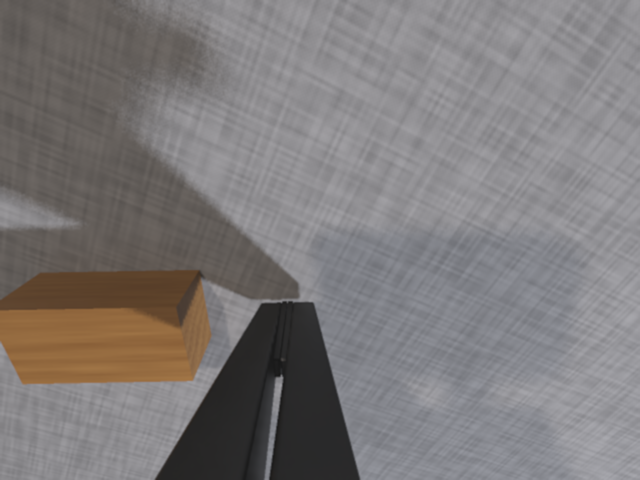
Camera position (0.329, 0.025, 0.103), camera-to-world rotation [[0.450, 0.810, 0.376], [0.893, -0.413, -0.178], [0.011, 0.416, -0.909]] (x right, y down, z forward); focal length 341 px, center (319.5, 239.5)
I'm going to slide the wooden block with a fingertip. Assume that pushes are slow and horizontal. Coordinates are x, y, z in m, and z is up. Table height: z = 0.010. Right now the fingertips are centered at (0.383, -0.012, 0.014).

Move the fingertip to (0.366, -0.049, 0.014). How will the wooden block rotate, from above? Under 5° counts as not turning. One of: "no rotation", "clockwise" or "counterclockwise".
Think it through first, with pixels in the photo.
The push goes from (288, 308) to (159, 312).
In the photo, it goes mostly left.
The center of mass is at (114, 325). Projected to the push's height, it's at (123, 313).
The push's line passes through the center of mass.
Pushing left, through the center of mass, slides it with almost no turn.
Answer: no rotation
